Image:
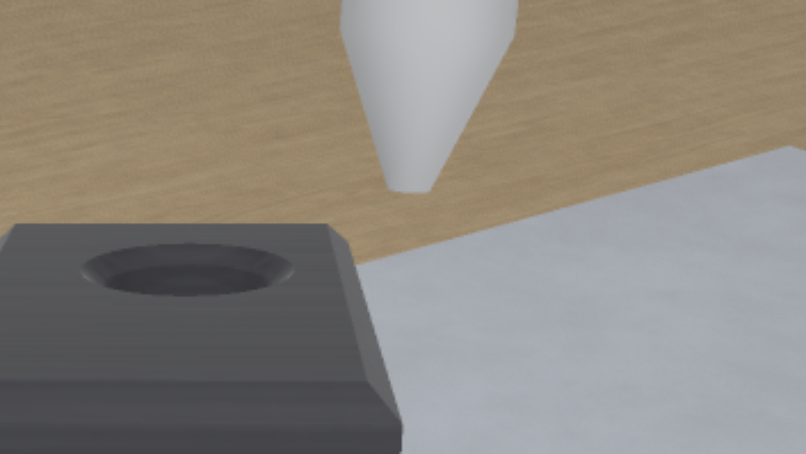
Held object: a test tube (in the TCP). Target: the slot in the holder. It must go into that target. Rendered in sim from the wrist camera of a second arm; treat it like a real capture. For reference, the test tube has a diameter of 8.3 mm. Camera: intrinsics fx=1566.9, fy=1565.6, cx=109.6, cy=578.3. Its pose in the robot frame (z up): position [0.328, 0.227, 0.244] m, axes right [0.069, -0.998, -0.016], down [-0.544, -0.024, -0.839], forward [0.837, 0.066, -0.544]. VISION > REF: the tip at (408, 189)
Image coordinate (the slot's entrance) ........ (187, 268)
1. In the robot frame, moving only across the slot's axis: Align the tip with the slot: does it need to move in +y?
Yes
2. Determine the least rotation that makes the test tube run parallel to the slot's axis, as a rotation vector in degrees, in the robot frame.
[-3, -3, 0]
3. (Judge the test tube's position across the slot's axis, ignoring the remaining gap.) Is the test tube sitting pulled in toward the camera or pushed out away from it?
Pushed out away from the camera, 1.5 mm.
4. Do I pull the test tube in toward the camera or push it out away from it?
Pull it in toward the camera, 1.5 mm.
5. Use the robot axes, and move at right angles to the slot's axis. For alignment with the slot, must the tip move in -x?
Yes
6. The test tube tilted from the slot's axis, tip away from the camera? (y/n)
No
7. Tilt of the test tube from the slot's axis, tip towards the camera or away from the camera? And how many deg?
Towards, 3 degrees
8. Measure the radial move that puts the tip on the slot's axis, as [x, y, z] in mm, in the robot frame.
[-1.1, 11.0, 0.0]
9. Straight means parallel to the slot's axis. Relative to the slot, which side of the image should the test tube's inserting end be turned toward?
Right
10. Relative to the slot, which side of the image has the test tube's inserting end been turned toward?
Left
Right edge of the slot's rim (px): (275, 269)
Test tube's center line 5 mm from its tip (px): (420, 85)
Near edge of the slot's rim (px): (180, 291)
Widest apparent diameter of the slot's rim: 175 px
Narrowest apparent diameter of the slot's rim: 43 px
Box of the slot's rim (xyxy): [99, 247, 274, 290]
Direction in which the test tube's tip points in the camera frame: [-0.04, 0.92, 0.38]
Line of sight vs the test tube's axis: 82 degrees
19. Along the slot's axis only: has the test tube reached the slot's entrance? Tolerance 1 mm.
No
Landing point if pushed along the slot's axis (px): (404, 263)
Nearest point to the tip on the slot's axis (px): (187, 194)
